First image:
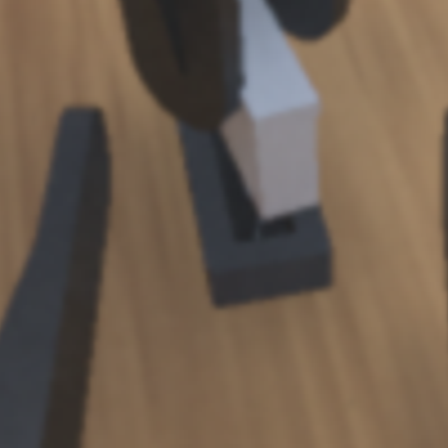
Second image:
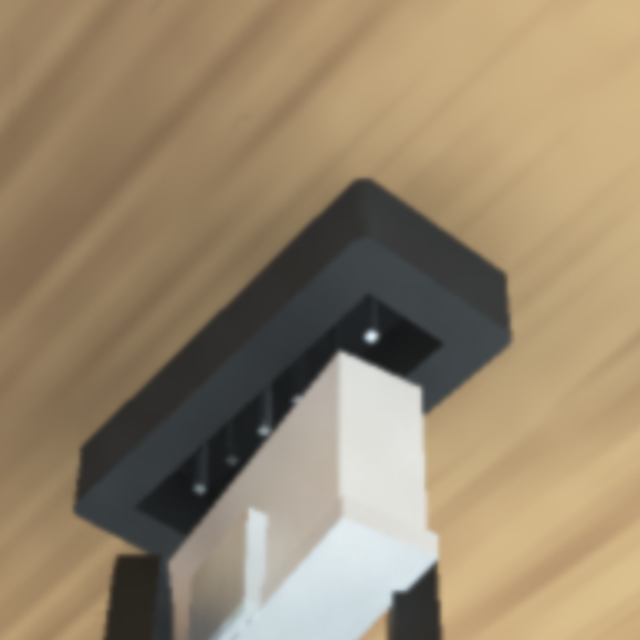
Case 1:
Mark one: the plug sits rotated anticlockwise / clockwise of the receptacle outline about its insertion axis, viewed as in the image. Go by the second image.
anticlockwise
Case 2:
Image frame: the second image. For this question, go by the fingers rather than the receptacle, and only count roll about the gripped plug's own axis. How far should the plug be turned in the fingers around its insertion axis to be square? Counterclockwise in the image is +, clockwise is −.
31.4°
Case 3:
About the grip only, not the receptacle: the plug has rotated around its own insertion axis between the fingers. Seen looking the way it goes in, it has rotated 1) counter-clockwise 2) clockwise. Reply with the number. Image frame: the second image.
2
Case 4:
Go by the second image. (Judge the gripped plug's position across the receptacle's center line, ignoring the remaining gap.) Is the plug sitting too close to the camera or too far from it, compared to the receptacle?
Too far
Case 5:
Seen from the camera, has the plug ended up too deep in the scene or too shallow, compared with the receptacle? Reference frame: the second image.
Too deep
